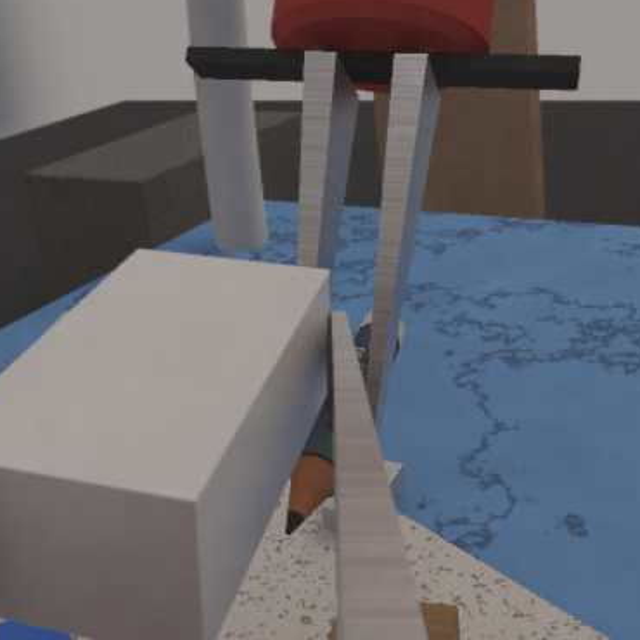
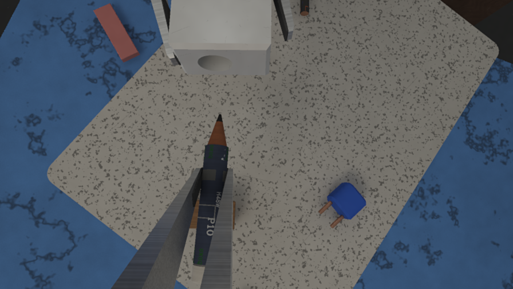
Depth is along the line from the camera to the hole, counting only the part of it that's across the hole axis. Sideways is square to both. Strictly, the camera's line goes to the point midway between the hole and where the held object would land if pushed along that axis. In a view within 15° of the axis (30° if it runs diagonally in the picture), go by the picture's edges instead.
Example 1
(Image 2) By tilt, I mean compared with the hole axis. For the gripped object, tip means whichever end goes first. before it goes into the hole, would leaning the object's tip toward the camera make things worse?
no

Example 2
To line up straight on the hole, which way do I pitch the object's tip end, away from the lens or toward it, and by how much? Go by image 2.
Toward the lens, 2°

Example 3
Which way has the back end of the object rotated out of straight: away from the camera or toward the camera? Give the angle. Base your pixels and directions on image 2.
Toward the camera, 2°

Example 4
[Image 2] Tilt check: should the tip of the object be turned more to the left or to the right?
left

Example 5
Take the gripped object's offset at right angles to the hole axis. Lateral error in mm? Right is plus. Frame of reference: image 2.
3.9 mm

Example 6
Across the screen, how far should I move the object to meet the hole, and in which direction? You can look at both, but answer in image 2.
3.9 mm to the left

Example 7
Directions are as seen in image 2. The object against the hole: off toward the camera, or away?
away
